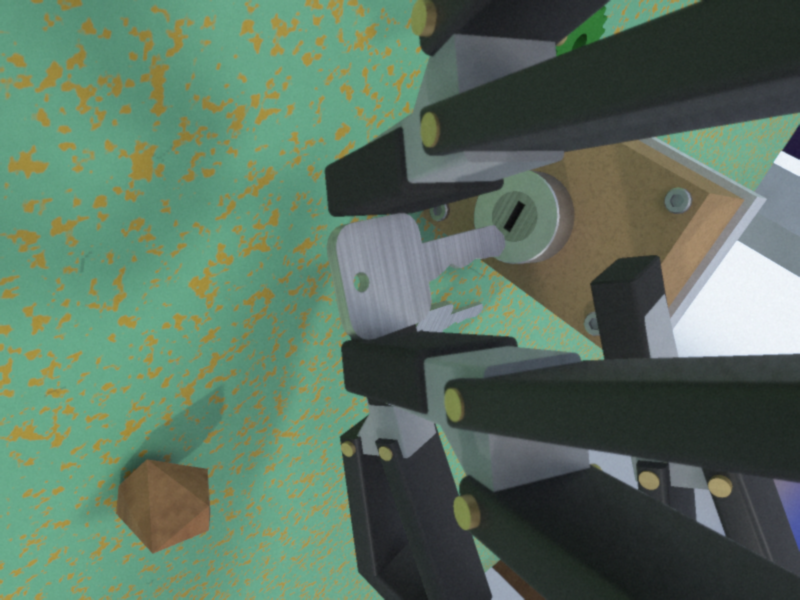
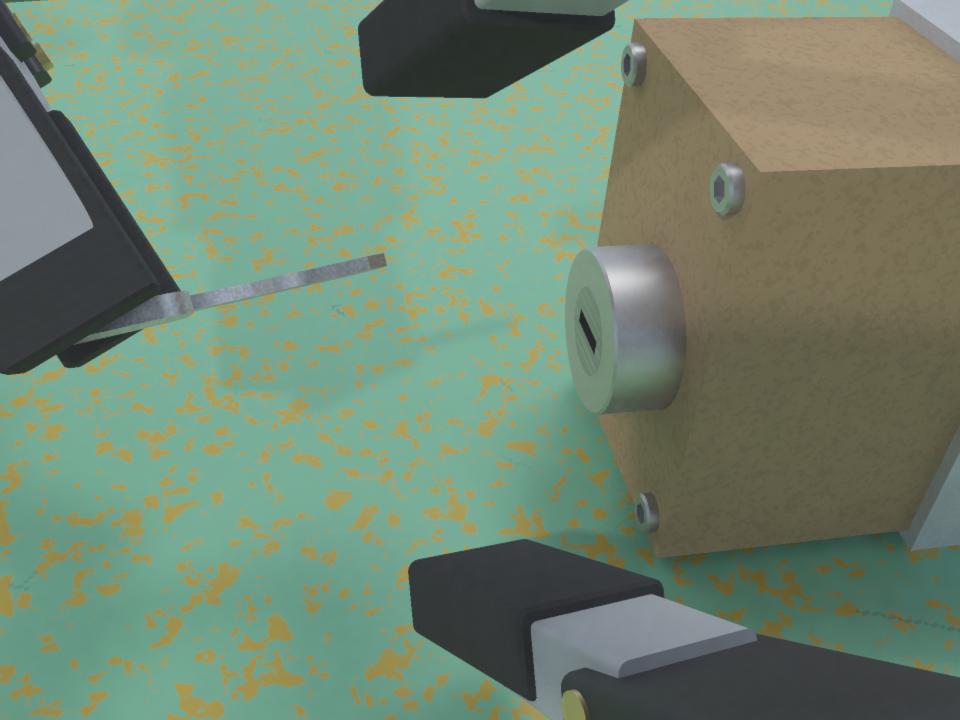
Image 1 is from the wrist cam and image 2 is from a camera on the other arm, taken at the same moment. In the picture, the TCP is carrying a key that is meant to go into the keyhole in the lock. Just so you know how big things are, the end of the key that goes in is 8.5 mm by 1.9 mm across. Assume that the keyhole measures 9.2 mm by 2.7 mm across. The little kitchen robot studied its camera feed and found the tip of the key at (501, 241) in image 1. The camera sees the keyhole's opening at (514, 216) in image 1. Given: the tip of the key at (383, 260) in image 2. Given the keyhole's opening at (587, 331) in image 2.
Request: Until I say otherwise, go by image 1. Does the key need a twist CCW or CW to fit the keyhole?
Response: It needs a 38° twist CW.
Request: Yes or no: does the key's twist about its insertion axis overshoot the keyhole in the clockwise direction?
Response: No
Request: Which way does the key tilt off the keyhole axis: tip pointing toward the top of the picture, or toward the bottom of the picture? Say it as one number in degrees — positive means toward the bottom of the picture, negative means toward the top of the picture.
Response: -9
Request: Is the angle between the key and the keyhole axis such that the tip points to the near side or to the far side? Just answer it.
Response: near side
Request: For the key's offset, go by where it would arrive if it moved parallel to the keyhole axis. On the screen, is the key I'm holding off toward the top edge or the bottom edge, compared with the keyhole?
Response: bottom
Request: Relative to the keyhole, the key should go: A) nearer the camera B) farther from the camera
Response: B
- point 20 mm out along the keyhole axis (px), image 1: (479, 215)
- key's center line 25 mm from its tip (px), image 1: (431, 261)
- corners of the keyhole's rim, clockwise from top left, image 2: (581, 308), (596, 342), (594, 355), (579, 320)
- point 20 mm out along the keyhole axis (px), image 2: (466, 339)
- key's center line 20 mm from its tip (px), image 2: (249, 290)
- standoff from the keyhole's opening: 33.1 mm
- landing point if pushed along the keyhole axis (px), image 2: (598, 249)
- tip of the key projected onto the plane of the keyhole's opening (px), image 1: (557, 239)
